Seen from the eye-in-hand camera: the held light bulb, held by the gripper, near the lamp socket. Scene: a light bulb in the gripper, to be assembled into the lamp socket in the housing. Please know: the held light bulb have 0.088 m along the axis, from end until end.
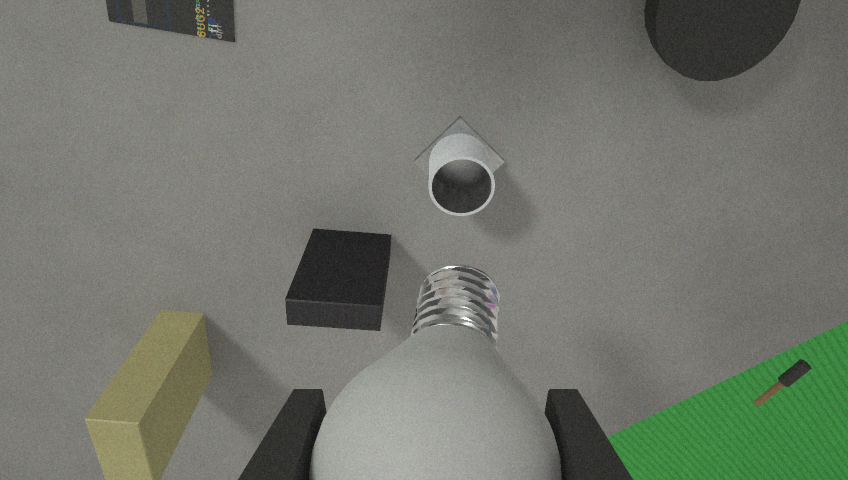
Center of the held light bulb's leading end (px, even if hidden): (460, 292)
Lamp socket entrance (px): (461, 187)
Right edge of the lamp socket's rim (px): (491, 184)
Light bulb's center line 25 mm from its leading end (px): (451, 353)
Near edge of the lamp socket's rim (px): (459, 159)
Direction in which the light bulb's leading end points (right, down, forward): [0.13, -0.60, 0.79]
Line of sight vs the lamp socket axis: 26°
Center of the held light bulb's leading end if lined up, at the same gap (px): (472, 293)
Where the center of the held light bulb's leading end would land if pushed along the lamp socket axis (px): (453, 185)
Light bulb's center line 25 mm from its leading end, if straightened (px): (463, 347)

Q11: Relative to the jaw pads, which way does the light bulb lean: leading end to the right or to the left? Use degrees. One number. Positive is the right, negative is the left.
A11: 8

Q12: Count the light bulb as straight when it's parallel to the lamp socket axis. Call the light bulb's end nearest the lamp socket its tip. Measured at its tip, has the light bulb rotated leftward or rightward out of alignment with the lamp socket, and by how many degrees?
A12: Rightward, 8°

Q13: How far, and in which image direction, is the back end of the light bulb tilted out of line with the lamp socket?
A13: 8° to the left

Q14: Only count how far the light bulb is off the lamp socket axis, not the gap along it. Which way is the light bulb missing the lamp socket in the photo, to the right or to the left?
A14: It's missing it to the left.

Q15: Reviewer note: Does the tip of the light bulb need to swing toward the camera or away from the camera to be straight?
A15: The tip needs to swing 6° away from the camera.

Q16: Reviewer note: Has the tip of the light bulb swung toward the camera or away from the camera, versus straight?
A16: The tip has swung 6° toward the camera.
